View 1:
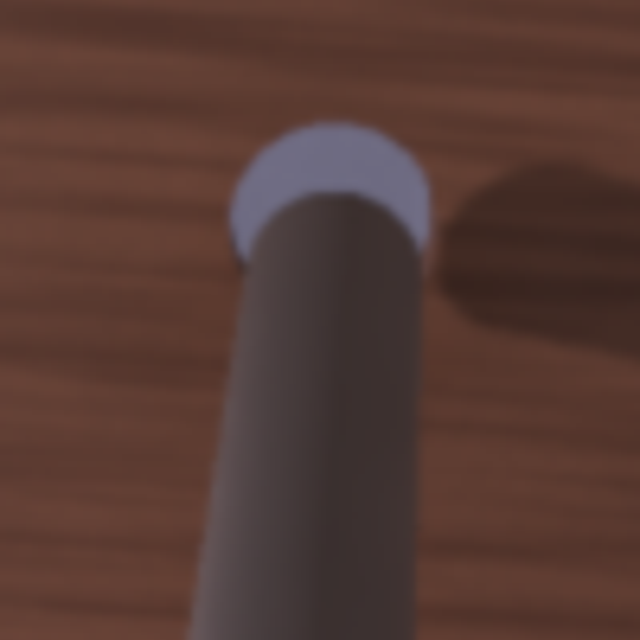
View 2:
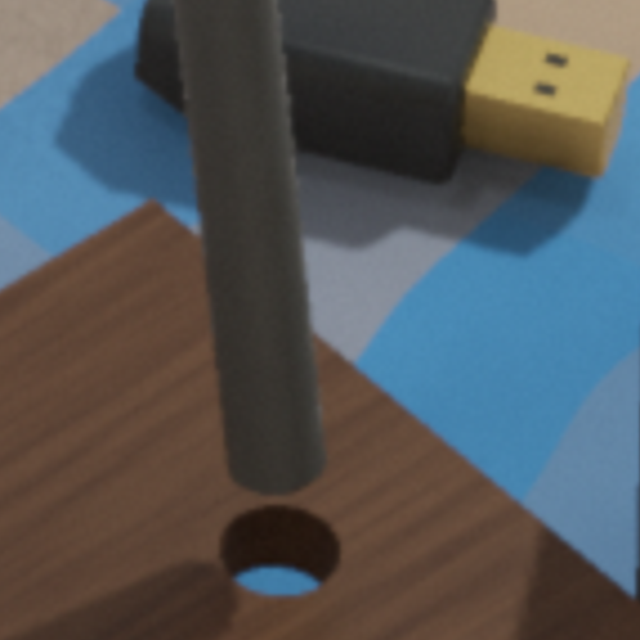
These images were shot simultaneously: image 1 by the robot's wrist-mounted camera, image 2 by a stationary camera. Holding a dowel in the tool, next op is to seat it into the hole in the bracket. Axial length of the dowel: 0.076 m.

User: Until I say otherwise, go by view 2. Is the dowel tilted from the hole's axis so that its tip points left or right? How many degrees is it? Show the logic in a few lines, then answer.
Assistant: Tip at (278, 474)
30 mm back along its center line: (239, 123)
If it were straight, that would be at (301, 179)
The difference has a component of 66.7 px left
At about 14.17 px/mm, that's 66.7 / 14.17 = 4.7 mm
Its rear end leans asin(4.7 / 30) = 9° that way, so its tip points right
So: Right, 9°

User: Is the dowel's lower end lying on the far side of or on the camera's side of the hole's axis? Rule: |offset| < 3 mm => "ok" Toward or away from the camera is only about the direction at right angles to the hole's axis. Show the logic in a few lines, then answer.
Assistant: Tip at (278, 474), hole at (279, 549)
Gap along the axis ≈ 7.3 mm
Pushed straight in, it lands at (272, 543)
Its miss has a component of 6.1 px away from the camera
Scale that way ≈ 10.03 px/mm
Offset = 6.1 / 10.03 = 0.6 mm
So: ok

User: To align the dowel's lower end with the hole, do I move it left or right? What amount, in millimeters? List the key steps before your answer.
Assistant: Tip at (278, 474), hole at (279, 549)
Gap along the axis ≈ 7.3 mm
Pushed straight in, it lands at (272, 543)
Its miss has a component of 7.5 px left
Scale that way ≈ 13.66 px/mm
Offset = 7.5 / 13.66 = 0.5 mm
So: Right, 0.5 mm

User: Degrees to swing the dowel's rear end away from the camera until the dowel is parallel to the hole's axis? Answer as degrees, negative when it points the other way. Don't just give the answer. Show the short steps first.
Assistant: If it were straight, the dowel would be seen about 44° from end-on
It's seen about 56° from end-on
Its rear end leans 56 - 44 = 12° away from the camera, so its tip points towards the camera
So: -12

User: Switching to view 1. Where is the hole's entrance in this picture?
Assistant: (334, 228)

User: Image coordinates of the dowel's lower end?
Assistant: (335, 266)

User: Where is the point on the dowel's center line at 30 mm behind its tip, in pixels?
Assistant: (306, 595)

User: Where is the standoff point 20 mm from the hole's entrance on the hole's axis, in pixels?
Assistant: (346, 284)

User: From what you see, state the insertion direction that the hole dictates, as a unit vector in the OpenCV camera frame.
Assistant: [0.00, -0.11, 0.99]

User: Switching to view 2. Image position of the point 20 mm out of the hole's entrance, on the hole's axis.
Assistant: (295, 358)

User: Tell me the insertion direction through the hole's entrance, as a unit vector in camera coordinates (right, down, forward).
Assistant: [-0.07, 0.69, 0.72]

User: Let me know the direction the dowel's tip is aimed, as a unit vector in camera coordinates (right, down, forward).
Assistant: [0.08, 0.83, 0.55]

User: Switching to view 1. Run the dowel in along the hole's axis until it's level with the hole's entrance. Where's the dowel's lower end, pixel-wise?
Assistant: (331, 246)

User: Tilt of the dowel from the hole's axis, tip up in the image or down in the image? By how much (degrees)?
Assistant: Up, 15°

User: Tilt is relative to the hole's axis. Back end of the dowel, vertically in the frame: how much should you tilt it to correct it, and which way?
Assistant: 15°, up
